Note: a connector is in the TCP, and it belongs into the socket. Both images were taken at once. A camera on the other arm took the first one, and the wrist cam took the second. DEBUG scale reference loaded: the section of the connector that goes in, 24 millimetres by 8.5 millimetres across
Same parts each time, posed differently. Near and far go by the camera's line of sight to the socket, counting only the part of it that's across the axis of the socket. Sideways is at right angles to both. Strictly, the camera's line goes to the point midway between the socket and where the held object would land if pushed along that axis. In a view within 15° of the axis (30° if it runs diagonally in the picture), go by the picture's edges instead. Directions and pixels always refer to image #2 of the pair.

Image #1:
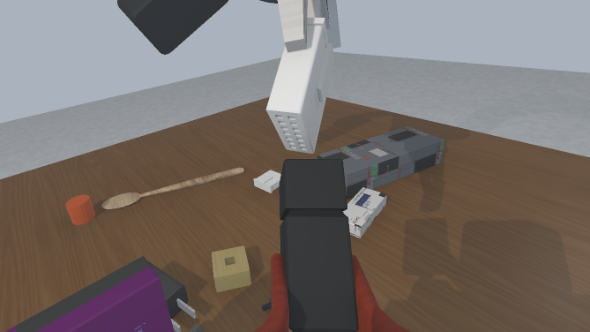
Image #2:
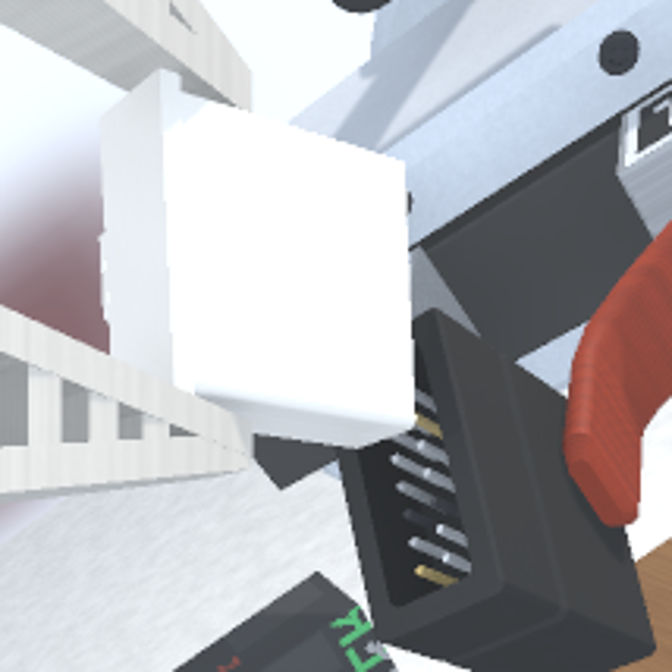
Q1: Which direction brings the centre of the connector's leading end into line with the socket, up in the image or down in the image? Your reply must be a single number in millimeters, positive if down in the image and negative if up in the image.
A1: 11.7
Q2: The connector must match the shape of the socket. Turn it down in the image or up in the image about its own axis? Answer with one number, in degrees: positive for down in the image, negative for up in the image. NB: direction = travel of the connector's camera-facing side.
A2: -16

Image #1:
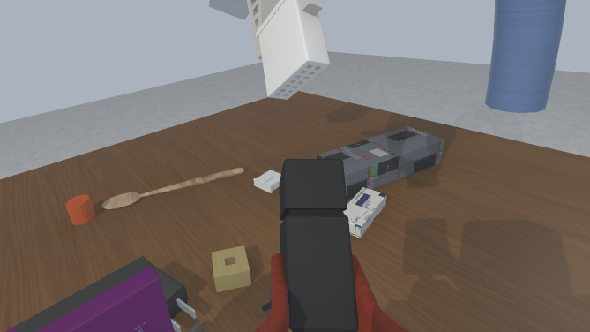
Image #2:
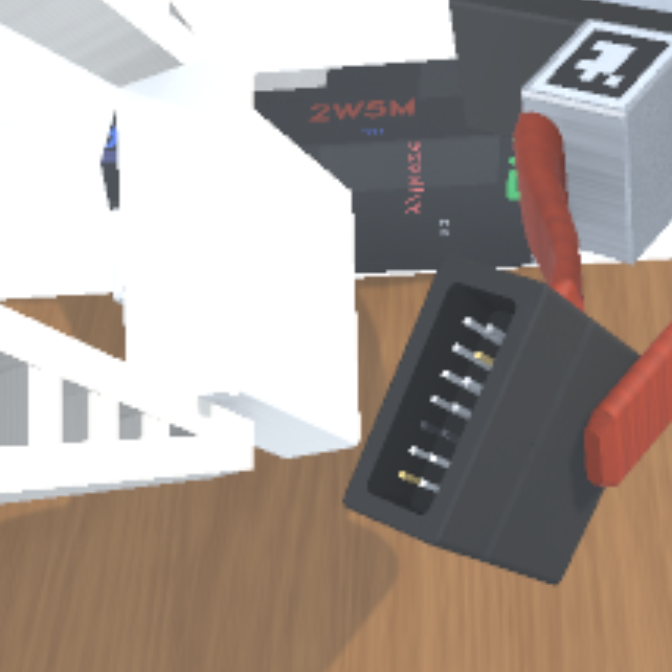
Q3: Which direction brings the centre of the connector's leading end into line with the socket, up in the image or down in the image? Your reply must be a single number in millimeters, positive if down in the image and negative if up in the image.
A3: 0.9
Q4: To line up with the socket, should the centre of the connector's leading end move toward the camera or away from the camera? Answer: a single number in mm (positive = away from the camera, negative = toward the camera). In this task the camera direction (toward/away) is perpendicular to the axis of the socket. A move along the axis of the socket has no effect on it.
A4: 1.6
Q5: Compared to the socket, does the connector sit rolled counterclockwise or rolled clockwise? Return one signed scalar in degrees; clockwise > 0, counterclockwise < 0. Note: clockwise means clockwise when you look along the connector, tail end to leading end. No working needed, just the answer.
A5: -28

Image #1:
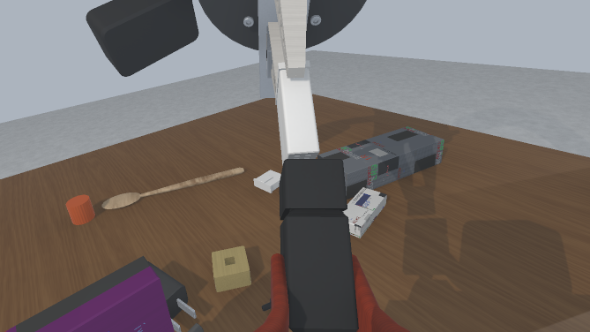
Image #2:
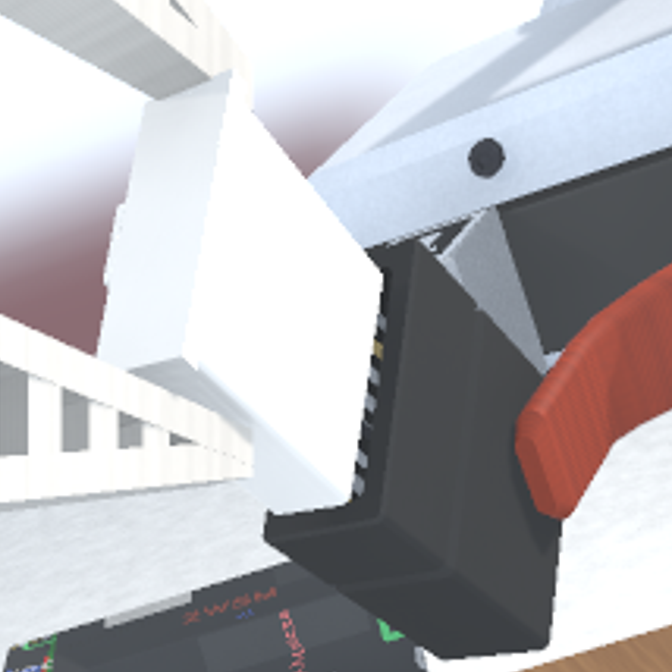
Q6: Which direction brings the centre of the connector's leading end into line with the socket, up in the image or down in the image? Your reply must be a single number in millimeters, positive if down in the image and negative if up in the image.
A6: -0.9
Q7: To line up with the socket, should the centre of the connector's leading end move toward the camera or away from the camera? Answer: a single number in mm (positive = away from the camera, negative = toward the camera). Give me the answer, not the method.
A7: 2.9
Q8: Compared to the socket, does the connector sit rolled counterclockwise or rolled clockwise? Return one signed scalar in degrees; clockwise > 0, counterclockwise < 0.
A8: 0

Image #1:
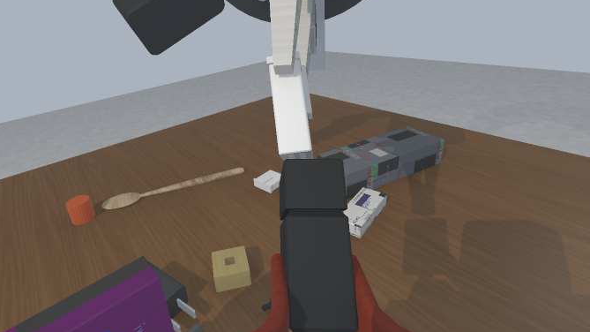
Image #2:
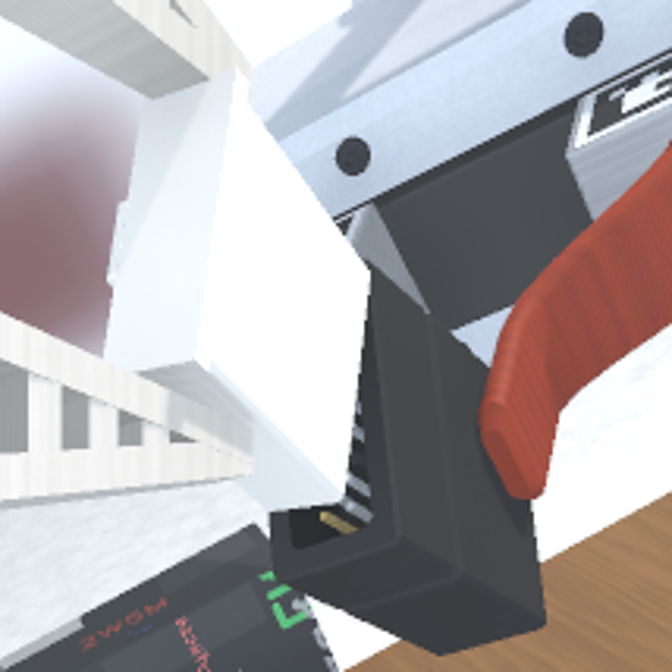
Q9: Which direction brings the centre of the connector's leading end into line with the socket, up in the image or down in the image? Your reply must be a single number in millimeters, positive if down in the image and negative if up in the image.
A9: 2.1
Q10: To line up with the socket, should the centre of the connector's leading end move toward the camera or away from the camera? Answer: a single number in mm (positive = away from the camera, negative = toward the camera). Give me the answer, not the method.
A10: 0.9
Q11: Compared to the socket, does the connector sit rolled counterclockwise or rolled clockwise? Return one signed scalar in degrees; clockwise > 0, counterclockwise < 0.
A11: 10

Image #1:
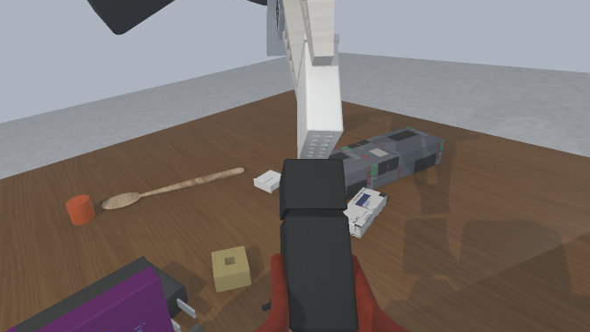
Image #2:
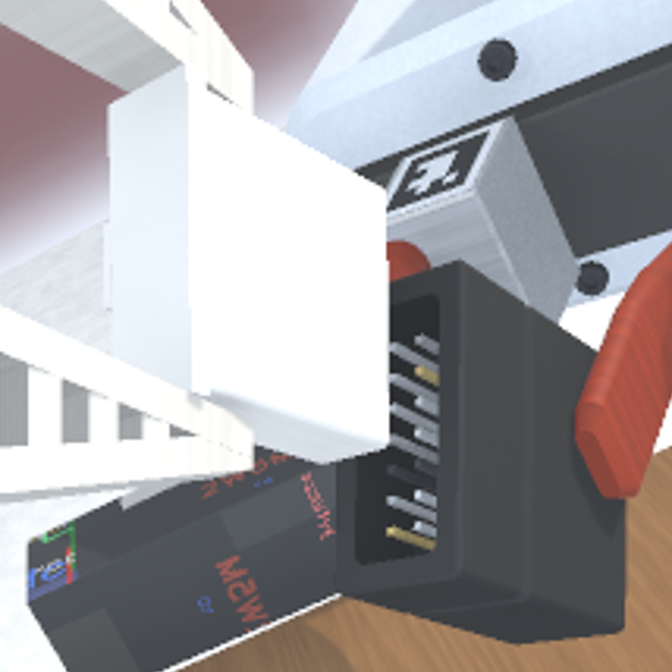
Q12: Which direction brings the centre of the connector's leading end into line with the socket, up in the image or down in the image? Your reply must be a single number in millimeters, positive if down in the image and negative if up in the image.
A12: 6.4
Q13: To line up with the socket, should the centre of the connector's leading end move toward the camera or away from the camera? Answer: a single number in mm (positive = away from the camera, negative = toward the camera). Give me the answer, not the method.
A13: -6.6
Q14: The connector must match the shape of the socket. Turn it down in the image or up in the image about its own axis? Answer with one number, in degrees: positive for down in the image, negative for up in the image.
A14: 0

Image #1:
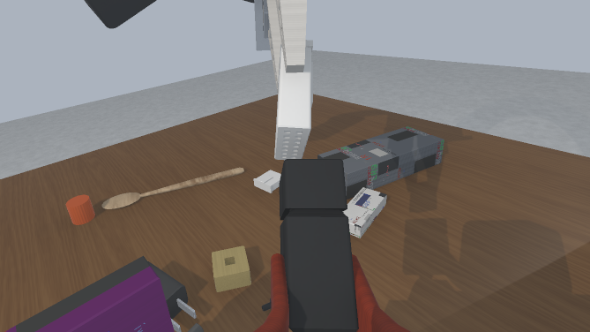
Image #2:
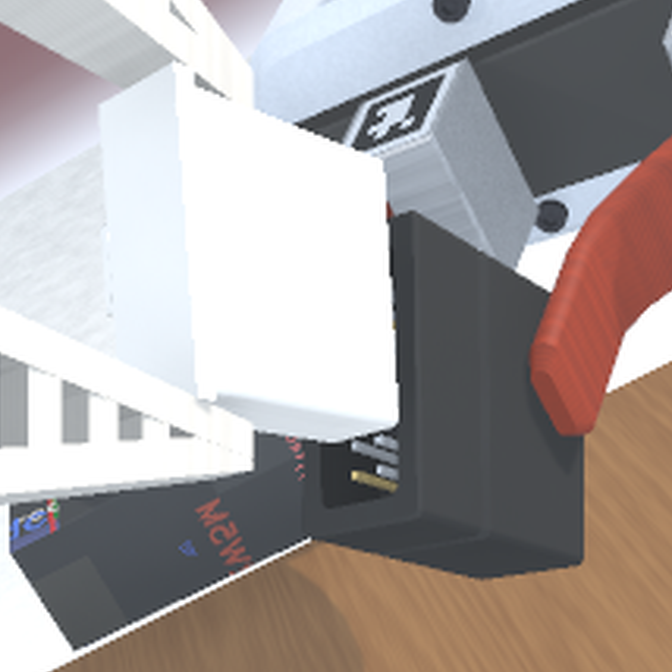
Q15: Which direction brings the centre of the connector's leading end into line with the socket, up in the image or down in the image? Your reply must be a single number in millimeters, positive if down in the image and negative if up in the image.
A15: 6.1
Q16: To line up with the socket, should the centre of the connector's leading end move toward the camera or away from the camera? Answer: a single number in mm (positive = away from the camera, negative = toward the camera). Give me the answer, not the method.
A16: 1.7
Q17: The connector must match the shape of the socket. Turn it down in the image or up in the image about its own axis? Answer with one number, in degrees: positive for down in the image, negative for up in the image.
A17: 0
